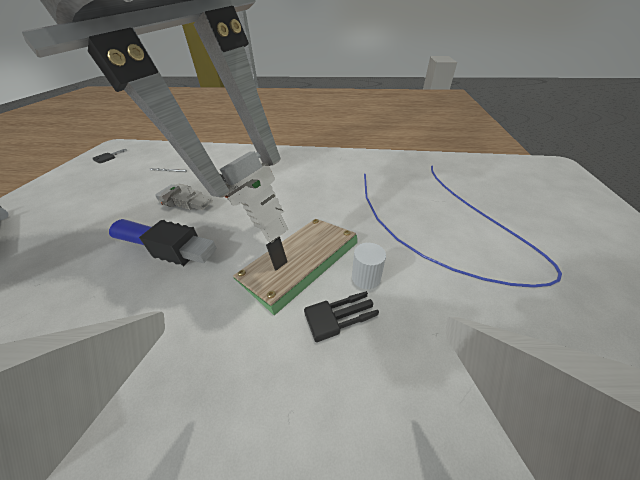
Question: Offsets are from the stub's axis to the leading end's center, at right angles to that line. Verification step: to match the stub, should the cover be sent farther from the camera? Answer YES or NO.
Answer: NO

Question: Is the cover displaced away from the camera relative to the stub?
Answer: Yes

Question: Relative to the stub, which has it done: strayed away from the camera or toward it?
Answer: away

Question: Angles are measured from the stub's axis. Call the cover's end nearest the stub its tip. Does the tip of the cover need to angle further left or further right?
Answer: Further left

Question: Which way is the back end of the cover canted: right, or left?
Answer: It's canted left.

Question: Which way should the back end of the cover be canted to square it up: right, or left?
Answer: It should be canted right.

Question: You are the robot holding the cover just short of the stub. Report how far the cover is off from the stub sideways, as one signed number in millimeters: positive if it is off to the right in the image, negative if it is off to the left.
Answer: +5 mm

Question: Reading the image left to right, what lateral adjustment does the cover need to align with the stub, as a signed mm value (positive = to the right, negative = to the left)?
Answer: -5 mm

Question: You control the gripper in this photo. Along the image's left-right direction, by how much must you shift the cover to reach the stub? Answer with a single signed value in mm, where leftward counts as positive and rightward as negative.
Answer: +5 mm
